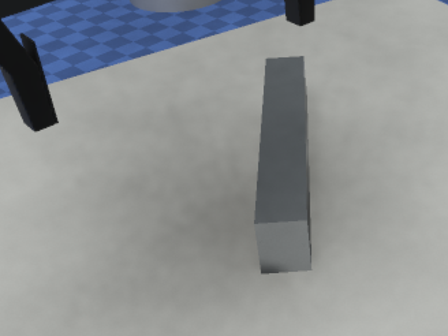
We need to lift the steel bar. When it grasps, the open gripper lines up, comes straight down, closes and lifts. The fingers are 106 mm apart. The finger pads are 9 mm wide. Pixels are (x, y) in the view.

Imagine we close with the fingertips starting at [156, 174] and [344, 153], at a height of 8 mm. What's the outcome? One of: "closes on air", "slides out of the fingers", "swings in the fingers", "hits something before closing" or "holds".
holds
